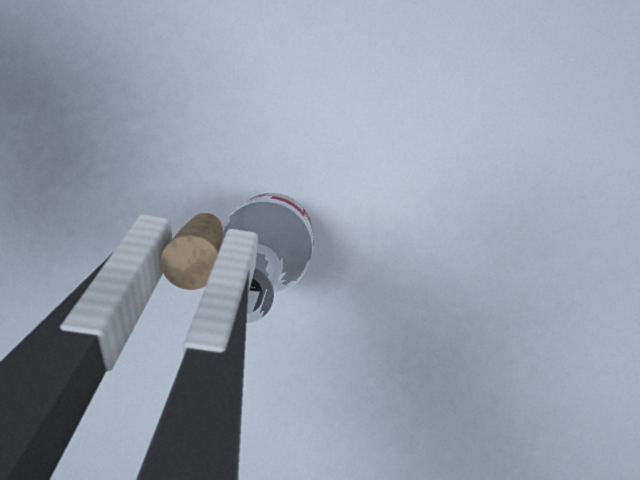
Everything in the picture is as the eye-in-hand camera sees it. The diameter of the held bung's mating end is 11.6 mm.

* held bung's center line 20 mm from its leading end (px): [196, 249]
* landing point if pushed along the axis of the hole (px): [208, 227]
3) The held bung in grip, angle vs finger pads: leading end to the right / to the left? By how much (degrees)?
left, 8°
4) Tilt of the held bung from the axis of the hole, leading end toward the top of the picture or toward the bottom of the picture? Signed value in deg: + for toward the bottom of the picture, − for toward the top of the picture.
-4
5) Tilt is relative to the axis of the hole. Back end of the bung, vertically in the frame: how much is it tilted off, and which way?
4°, down
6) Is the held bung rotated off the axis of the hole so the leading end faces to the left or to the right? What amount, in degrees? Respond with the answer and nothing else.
left, 8°
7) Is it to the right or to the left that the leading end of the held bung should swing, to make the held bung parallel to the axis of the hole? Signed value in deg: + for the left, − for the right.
-8
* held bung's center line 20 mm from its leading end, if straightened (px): [185, 243]
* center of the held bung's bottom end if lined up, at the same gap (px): [241, 298]
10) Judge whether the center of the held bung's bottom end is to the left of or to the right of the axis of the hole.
left
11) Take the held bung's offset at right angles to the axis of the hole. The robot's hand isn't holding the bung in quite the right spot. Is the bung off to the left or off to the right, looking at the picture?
It's off to the left.
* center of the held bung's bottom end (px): [205, 229]
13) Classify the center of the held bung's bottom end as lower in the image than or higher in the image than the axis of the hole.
higher
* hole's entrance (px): [243, 295]
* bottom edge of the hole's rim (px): [243, 314]
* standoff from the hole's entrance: 3 mm
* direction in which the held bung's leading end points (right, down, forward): [-0.17, -0.25, 0.95]
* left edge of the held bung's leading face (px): [188, 229]
